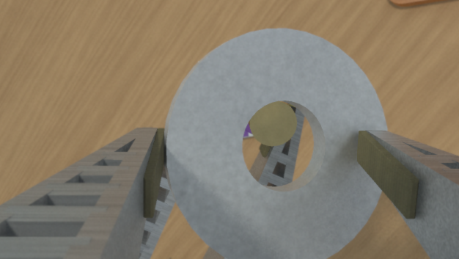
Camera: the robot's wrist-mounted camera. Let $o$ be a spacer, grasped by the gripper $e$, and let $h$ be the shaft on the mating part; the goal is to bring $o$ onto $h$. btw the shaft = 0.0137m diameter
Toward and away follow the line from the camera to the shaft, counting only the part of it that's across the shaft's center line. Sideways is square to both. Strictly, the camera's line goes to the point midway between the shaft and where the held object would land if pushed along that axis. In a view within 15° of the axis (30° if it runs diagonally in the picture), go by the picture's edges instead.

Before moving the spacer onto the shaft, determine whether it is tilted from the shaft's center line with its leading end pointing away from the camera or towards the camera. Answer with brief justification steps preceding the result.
Leading end at (275, 143)
10 mm back along its center line: (292, 147)
If it were straight, that would be at (282, 160)
The difference has a component of 6.6 px towards the camera
At about 4.38 px/mm, that's 6.6 / 4.38 = 1.5 mm
Its rear end leans asin(1.5 / 10) = 9° that way, so its leading end points away from the camera
So: Away

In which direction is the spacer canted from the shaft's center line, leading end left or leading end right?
Left

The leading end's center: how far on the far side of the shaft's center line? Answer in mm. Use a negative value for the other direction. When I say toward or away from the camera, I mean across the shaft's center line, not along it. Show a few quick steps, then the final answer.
Leading end at (275, 143), shaft at (273, 123)
Gap along the axis ≈ 21.6 mm
Pushed straight on, it lands at (262, 114)
Its miss has a component of 12.6 px towards the camera
Scale that way ≈ 3.33 px/mm
Offset = 12.6 / 3.33 = 3.8 mm
So: -3.8

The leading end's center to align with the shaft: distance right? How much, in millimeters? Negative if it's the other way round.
+1.8
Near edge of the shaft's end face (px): (263, 103)
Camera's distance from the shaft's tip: 12.7 cm
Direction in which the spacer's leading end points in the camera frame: [-0.24, 0.12, 0.96]
